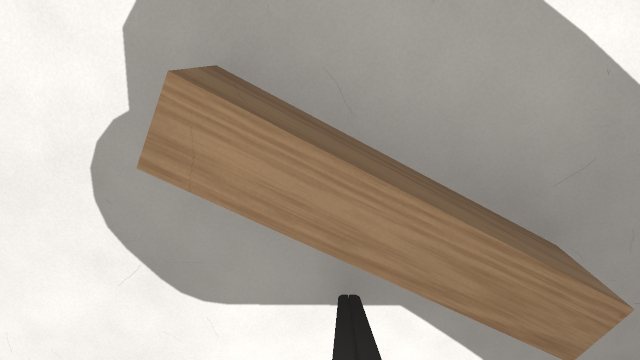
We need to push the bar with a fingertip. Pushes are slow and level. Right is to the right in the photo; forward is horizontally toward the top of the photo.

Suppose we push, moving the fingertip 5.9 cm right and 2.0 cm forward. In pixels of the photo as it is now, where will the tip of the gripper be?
(518, 257)

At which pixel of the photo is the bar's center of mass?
(395, 215)

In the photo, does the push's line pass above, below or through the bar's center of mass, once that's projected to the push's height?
Below it

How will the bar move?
It slides, and turns counterclockwise by about 15° (seen from above).

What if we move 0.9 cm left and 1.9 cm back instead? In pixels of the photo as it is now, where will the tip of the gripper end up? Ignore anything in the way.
(324, 338)

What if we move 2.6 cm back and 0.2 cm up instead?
(346, 354)

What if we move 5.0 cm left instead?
(215, 300)

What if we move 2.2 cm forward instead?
(350, 251)
